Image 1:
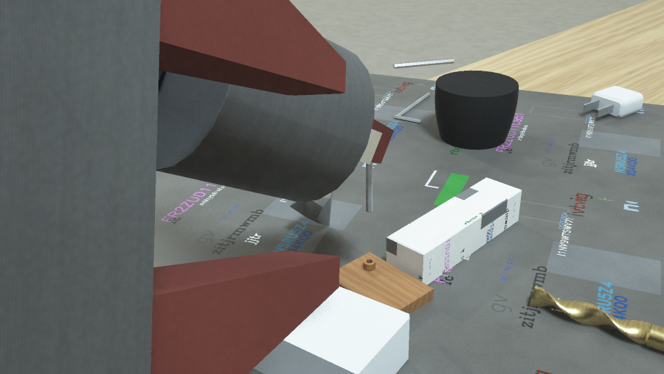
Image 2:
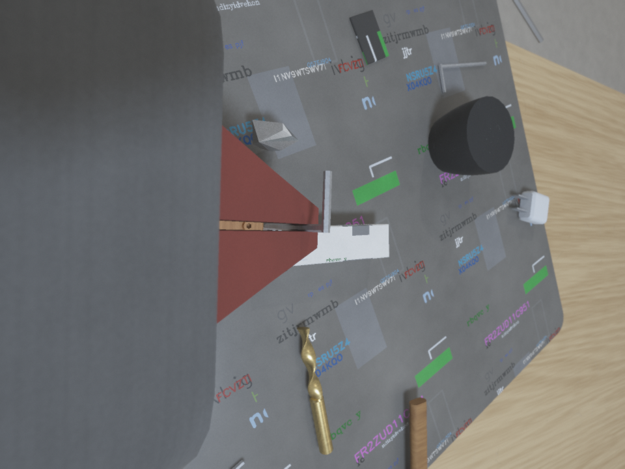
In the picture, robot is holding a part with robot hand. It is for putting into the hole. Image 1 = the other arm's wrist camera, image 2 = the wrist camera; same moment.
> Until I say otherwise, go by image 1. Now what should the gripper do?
It's lined up and straight, so slide it straight in.
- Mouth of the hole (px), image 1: (369,261)
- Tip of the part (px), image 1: (369,211)
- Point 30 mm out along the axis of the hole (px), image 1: (369,208)
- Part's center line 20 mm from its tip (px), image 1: (369,173)
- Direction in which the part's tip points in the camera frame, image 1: [0.03, 0.88, 0.47]
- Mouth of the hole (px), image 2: (248,225)
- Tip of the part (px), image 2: (266,226)
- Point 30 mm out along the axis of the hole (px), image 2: (267,226)
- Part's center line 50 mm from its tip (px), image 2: (312,228)
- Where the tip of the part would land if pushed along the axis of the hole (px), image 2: (249,225)
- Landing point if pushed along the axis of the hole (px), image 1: (369,261)

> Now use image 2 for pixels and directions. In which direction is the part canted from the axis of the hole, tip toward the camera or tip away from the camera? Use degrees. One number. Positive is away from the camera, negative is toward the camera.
0

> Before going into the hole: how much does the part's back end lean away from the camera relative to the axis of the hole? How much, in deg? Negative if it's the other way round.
0
